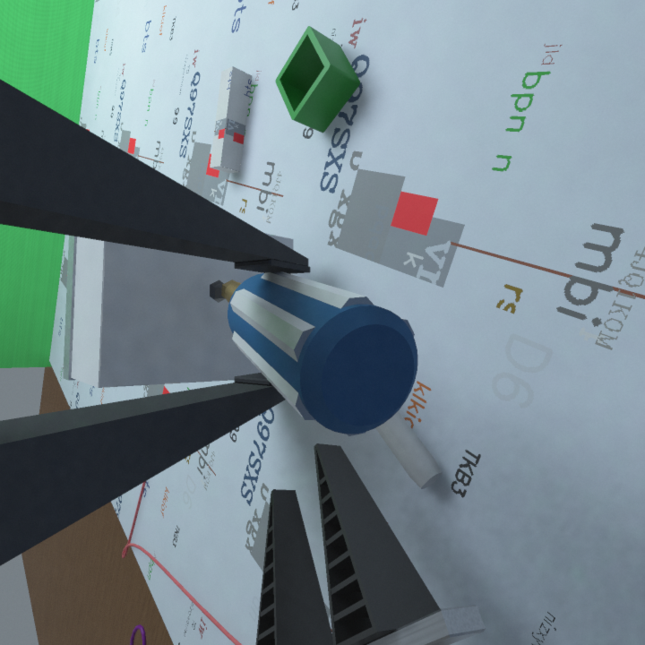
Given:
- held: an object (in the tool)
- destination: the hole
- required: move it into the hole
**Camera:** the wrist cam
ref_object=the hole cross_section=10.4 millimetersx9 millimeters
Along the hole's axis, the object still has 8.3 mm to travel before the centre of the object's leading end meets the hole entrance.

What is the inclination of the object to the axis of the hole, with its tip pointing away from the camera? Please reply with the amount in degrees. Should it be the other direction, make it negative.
19
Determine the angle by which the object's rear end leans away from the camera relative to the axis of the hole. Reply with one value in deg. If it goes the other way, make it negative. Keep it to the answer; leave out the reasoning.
-19
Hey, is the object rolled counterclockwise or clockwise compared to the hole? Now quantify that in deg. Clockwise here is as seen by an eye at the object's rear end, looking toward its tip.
counterclockwise, 2°
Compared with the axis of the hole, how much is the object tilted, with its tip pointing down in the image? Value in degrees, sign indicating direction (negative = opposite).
-9
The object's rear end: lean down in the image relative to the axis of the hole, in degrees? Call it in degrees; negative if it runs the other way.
9
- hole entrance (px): (218, 291)
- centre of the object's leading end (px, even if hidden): (231, 290)
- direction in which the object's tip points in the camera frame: [-0.40, -0.20, 0.90]
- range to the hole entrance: 20.5 cm
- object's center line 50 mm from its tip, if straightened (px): (304, 283)
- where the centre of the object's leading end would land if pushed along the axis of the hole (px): (221, 291)
